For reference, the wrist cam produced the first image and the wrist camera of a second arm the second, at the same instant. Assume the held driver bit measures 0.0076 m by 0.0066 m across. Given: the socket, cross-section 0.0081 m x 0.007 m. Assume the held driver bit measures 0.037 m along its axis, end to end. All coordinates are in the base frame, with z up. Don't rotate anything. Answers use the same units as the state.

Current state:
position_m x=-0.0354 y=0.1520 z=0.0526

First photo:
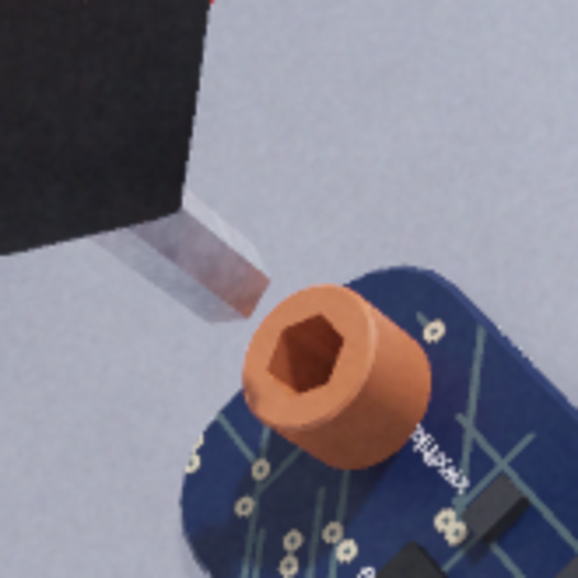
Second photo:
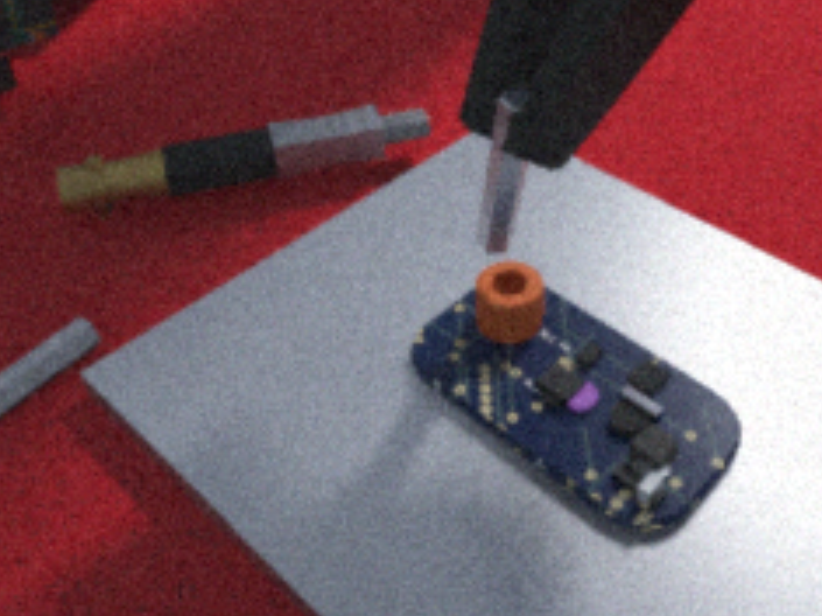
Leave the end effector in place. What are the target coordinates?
x=-0.0354 y=0.1520 z=0.0526
